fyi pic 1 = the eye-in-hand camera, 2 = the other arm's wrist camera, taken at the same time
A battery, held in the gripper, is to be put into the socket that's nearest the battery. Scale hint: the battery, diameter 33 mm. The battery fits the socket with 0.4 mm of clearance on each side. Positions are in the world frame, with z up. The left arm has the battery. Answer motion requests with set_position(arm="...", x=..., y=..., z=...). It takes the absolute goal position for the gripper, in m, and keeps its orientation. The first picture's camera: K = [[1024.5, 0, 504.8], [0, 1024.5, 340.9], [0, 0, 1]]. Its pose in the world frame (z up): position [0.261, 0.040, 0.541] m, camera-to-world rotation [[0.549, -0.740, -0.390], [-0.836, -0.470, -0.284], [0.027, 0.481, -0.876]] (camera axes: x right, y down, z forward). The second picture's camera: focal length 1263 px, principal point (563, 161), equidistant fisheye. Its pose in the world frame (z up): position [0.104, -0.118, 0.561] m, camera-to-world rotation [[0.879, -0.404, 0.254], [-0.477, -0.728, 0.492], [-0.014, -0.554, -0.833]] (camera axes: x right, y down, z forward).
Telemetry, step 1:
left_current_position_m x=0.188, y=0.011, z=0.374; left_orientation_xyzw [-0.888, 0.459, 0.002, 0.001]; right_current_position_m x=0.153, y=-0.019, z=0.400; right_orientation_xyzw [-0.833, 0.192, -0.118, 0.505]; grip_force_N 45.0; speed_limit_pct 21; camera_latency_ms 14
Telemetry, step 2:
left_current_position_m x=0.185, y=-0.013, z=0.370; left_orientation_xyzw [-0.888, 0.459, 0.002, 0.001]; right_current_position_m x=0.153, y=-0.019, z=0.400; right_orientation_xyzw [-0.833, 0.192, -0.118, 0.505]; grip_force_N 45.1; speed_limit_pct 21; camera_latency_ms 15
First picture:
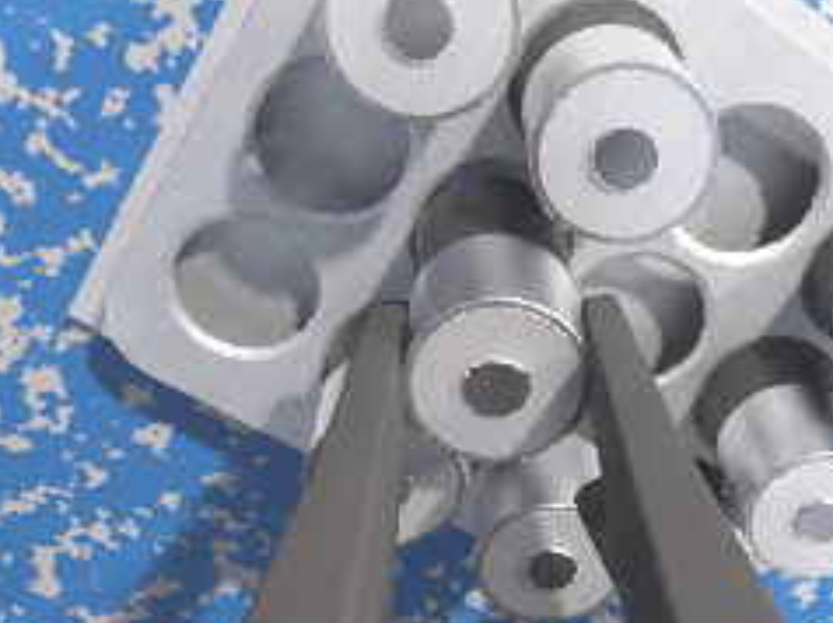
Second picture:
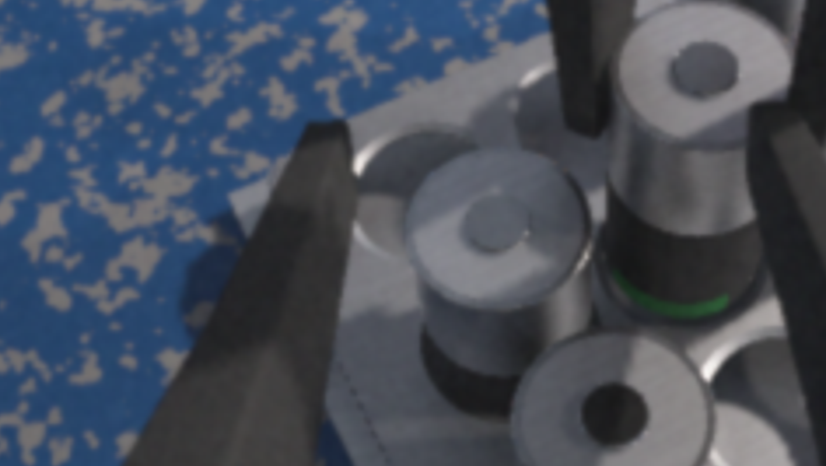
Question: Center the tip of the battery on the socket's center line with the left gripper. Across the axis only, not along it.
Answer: set_position(arm="left", x=0.185, y=-0.013, z=0.370)
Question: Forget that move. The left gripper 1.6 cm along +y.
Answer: set_position(arm="left", x=0.185, y=0.003, z=0.370)
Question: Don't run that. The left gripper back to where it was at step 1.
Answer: set_position(arm="left", x=0.188, y=0.011, z=0.374)
